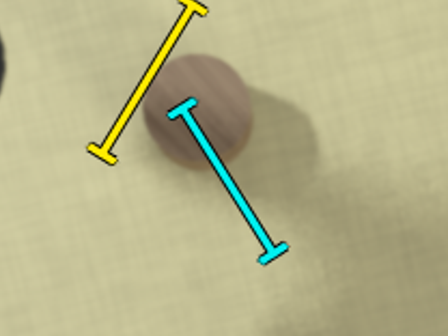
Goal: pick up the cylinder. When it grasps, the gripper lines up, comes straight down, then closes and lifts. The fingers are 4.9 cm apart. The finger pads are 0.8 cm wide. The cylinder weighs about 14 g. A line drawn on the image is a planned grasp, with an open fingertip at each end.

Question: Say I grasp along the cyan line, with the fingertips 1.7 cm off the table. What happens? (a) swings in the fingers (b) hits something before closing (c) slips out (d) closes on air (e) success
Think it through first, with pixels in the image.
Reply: Open fingertips: (182, 108) and (273, 253)
Way in: a finger hits the cylinder at (164, 104).
Answer: b
